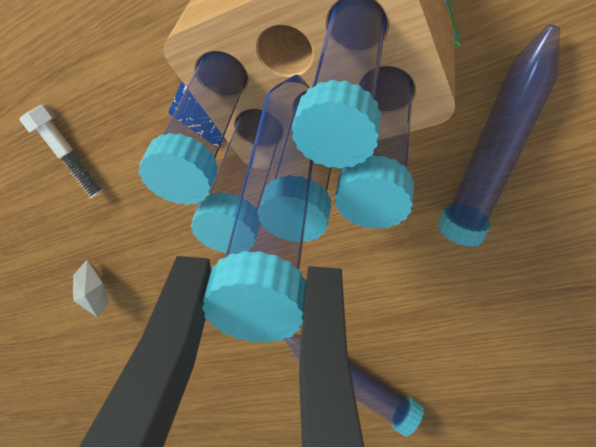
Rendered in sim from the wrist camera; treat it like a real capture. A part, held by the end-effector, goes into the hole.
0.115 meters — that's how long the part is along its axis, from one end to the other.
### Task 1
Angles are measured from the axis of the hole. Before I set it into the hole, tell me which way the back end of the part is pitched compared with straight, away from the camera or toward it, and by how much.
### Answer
Toward the camera by 6°
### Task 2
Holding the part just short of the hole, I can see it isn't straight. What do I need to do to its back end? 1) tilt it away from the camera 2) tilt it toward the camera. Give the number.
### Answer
1
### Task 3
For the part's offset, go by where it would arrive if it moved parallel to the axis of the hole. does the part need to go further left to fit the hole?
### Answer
yes
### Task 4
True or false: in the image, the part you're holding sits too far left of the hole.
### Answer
False
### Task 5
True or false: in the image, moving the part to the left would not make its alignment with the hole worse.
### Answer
True
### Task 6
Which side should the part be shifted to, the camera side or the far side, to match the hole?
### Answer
The camera side, 5.8 mm.
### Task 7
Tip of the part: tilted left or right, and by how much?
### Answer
Left by 3°
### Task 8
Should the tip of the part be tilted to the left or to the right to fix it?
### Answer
The tip should be tilted to the right.
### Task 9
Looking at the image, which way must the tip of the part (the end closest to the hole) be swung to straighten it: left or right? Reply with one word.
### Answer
right
